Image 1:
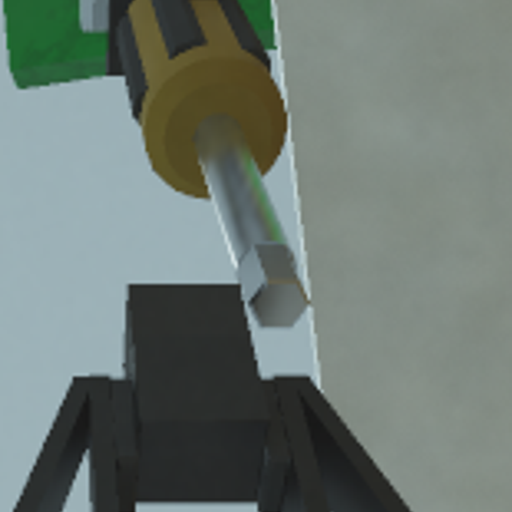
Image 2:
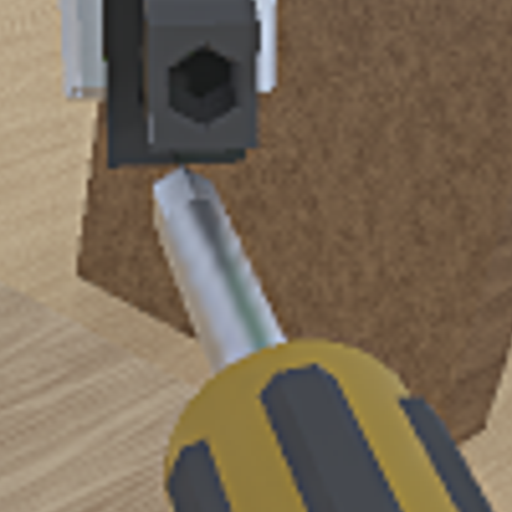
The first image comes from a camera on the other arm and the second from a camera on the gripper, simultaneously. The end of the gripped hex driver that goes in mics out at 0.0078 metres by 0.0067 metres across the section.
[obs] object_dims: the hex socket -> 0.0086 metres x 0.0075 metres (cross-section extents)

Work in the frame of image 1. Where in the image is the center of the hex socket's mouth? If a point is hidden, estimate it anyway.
(179, 326)
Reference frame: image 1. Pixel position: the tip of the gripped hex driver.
(279, 305)
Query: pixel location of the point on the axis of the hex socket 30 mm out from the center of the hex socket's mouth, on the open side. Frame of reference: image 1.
(161, 203)
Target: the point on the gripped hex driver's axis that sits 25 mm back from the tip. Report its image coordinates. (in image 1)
(248, 221)
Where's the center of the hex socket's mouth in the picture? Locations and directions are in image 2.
(204, 89)
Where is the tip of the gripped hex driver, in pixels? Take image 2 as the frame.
(181, 199)
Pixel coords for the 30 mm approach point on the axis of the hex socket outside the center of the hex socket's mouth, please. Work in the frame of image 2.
(223, 199)
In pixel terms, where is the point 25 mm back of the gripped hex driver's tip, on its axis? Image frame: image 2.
(220, 292)
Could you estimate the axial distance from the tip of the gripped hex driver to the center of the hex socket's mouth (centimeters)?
0.05
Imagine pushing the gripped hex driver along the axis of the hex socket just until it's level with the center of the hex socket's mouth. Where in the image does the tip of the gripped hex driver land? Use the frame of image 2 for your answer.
(181, 197)
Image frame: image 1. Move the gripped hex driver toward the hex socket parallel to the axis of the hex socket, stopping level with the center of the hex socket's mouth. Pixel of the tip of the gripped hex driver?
(280, 308)
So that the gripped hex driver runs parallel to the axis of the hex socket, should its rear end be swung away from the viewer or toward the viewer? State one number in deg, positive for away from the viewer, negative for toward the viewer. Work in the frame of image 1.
-6
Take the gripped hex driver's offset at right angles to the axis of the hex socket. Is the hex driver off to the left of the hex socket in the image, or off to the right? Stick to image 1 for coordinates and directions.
It's off to the right.
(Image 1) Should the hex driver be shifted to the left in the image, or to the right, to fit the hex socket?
It should be shifted to the left.
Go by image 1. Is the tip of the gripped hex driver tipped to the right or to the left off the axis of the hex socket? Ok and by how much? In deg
2° right
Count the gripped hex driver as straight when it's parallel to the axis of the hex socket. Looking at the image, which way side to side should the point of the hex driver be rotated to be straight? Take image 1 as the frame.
Left
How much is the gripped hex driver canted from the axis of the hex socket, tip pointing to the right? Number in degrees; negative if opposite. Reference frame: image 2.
-6
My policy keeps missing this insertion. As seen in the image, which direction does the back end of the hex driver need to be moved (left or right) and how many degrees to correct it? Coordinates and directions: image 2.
Left, 6 degrees
